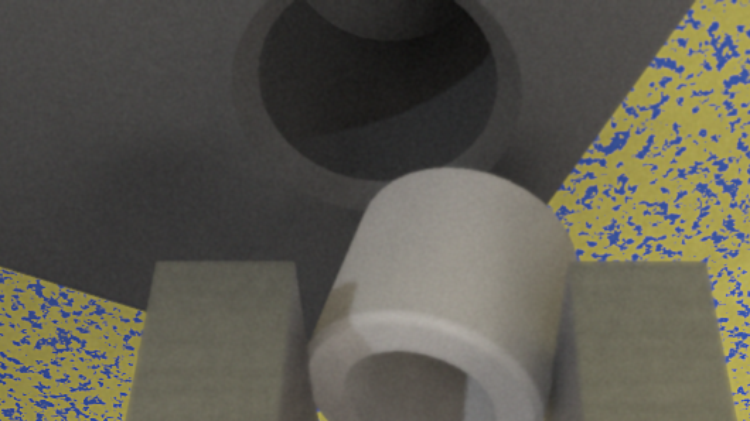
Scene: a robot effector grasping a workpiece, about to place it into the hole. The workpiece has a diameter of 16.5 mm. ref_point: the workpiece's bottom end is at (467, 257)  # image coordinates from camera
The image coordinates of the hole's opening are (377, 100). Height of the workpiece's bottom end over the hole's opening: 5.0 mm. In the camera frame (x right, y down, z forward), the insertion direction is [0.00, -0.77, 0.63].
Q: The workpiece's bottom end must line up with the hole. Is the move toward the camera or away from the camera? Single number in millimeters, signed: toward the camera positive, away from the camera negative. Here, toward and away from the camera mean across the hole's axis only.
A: 10.1
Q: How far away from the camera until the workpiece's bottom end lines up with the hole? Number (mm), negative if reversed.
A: -10.1
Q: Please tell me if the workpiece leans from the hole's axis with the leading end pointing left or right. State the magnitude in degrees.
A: right, 14 degrees
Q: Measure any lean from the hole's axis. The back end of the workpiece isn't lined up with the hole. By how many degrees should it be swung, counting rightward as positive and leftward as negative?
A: +14°
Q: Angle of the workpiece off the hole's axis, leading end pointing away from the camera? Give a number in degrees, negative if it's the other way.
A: -1
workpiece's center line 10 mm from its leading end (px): (435, 356)
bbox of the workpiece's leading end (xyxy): [361, 168, 577, 334]
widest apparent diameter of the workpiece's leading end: 221 px
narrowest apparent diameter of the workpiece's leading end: 158 px
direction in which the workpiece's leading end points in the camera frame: [0.24, -0.76, 0.60]
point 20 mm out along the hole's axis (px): (364, 303)
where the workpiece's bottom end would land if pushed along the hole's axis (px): (466, 213)
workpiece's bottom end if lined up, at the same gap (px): (374, 143)
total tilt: 14 degrees
